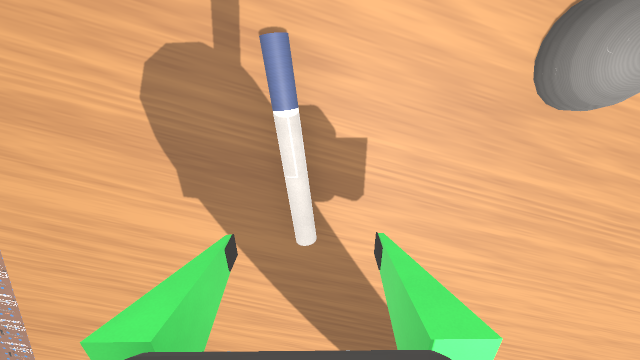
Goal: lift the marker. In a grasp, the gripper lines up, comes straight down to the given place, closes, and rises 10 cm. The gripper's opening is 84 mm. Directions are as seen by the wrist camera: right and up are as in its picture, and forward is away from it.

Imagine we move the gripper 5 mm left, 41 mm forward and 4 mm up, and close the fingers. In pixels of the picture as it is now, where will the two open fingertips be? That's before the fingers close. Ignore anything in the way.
(247, 225) and (357, 223)

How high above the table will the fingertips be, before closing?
7 mm

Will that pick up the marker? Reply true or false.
true
